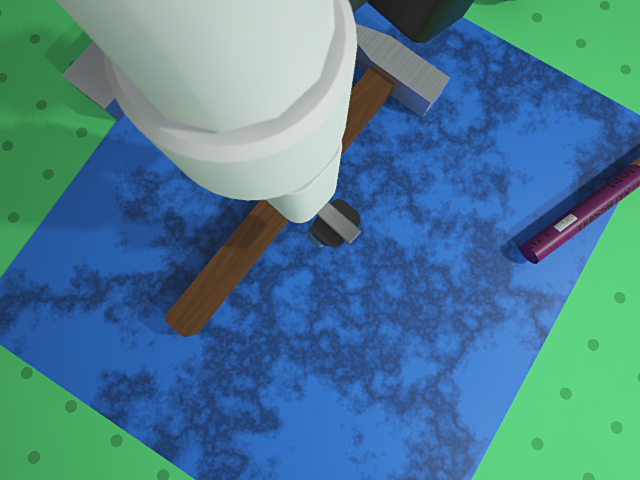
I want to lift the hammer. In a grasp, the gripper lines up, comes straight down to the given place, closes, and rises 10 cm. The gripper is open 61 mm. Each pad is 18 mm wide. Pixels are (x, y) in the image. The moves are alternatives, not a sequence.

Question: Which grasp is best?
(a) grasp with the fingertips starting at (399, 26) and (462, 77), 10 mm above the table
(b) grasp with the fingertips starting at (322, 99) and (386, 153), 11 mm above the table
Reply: (b)
